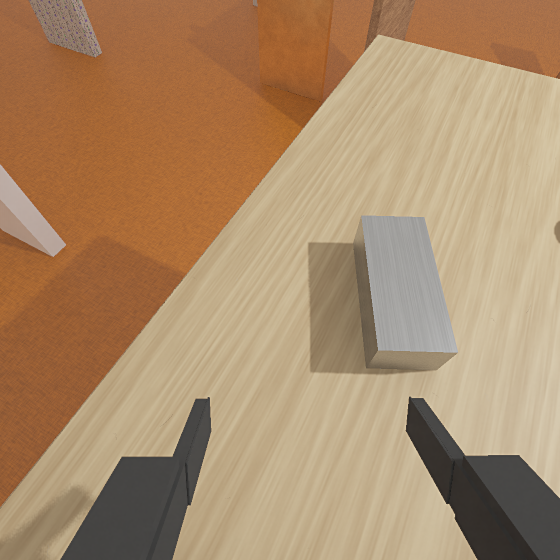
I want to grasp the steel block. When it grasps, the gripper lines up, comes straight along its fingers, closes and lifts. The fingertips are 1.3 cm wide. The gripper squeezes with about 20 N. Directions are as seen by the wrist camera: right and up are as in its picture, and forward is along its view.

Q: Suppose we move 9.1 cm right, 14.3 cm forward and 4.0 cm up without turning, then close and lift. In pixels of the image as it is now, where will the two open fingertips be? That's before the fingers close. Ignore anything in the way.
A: (372, 287) and (461, 287)

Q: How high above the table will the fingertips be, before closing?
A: 3.3 cm

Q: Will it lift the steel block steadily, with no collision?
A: No.
